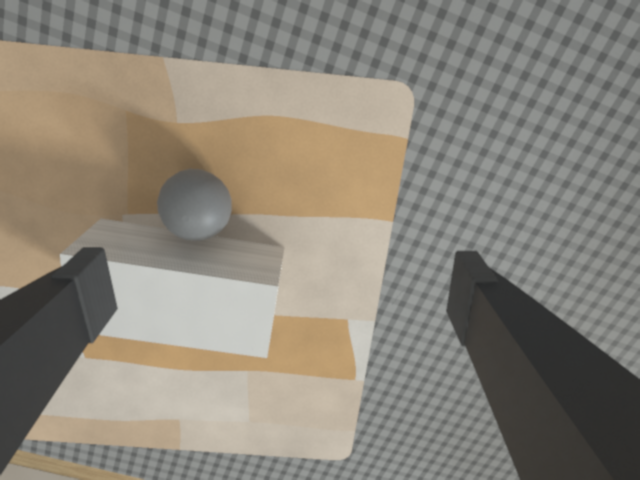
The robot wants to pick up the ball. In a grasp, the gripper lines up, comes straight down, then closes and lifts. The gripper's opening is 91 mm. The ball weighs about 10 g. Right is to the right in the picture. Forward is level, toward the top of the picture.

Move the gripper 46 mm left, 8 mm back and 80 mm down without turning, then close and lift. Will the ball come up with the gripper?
Yes.

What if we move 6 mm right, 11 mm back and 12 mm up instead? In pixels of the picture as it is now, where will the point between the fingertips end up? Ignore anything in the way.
(302, 341)

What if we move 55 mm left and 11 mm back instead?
(84, 313)

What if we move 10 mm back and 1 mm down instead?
(283, 309)

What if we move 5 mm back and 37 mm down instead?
(290, 238)
